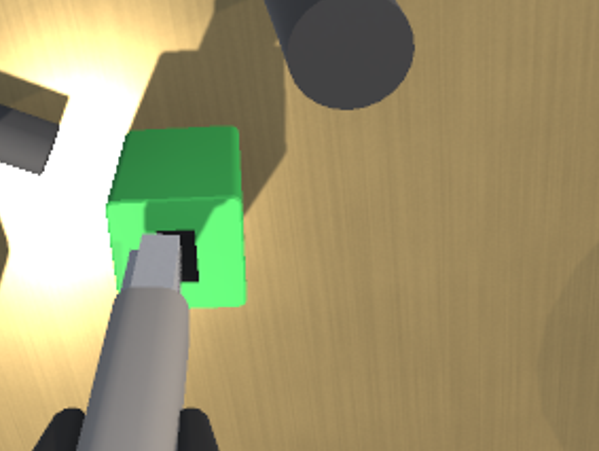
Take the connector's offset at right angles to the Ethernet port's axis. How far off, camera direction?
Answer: 3.6 mm too close to the camera.

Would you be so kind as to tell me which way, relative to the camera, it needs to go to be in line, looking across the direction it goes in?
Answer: Away from the camera

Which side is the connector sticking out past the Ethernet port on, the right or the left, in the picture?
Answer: left

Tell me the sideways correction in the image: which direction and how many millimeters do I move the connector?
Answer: Right, 2.8 mm
